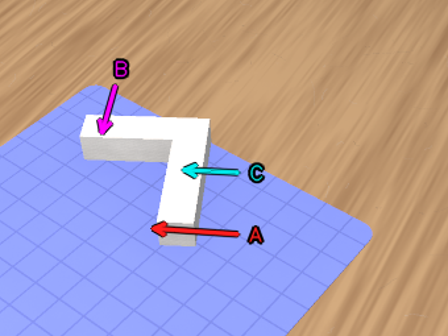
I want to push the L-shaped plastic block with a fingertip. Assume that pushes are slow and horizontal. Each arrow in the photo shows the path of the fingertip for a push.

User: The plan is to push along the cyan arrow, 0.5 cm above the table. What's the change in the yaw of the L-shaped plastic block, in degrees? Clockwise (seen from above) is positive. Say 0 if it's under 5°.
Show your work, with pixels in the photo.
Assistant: The push goes from (237, 172) to (184, 169).
In the photo, it goes mostly left.
The center of mass is at (163, 162). Projected to the push's height, it's at (164, 167).
The push's line passes through the center of mass.
Pushing left, through the center of mass, slides it with almost no turn.
Answer: 0
